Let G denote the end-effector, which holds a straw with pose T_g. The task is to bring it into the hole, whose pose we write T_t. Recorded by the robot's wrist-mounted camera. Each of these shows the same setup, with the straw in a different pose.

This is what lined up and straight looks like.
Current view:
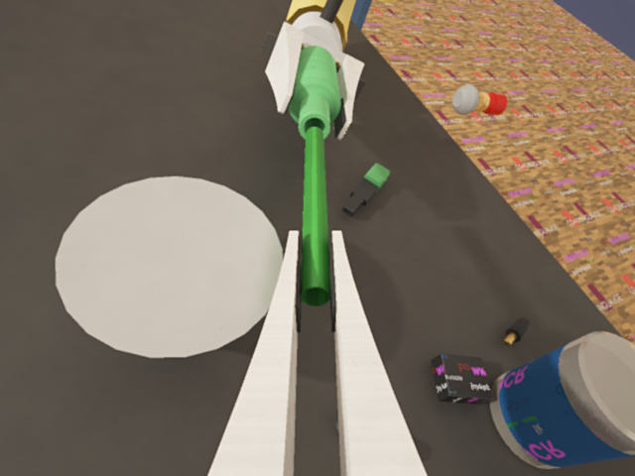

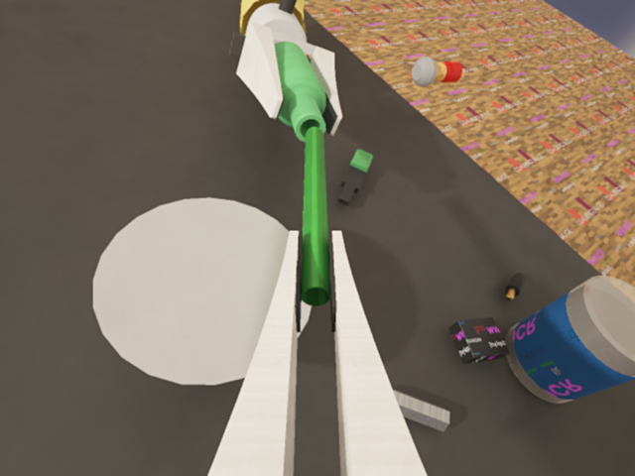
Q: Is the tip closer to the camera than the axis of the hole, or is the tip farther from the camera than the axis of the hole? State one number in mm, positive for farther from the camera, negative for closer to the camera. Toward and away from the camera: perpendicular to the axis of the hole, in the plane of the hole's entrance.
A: -2.2

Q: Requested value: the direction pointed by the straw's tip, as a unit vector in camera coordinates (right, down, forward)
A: [-0.01, -0.66, 0.75]

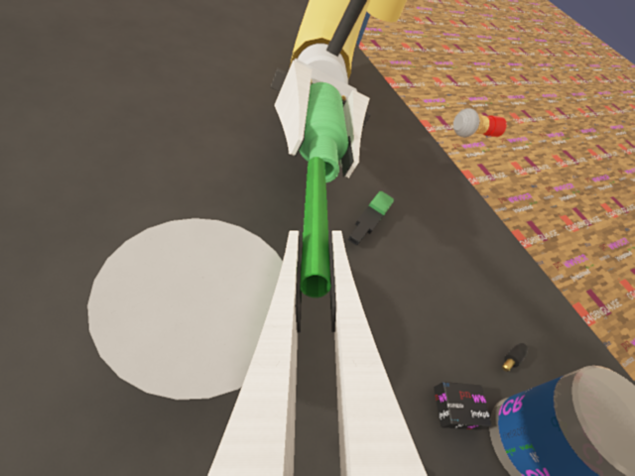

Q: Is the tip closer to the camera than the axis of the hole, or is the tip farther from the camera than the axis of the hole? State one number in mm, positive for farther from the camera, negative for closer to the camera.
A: -8.5

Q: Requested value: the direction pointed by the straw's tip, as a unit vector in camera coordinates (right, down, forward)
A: [0.00, -0.50, 0.87]

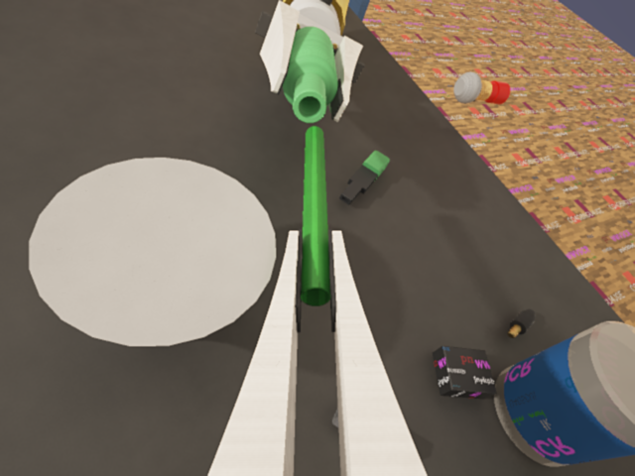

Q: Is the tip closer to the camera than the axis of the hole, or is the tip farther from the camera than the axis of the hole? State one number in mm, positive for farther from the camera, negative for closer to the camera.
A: 14.3

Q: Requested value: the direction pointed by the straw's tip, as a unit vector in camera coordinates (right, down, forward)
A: [-0.01, -0.66, 0.75]

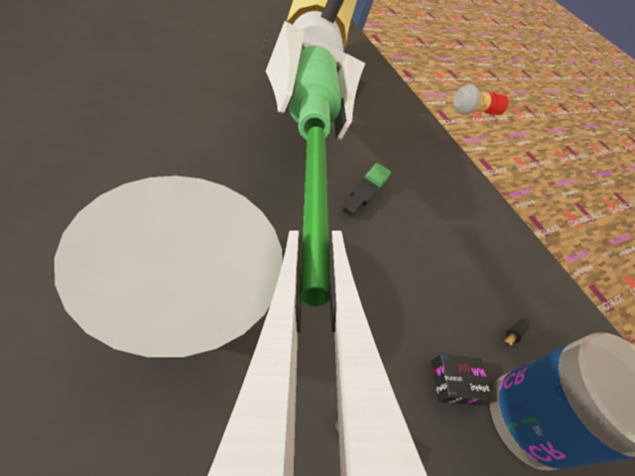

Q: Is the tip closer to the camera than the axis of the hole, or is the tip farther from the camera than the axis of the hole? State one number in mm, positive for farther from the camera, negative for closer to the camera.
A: 0.2

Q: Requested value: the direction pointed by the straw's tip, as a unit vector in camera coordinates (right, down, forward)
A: [0.00, -0.66, 0.75]
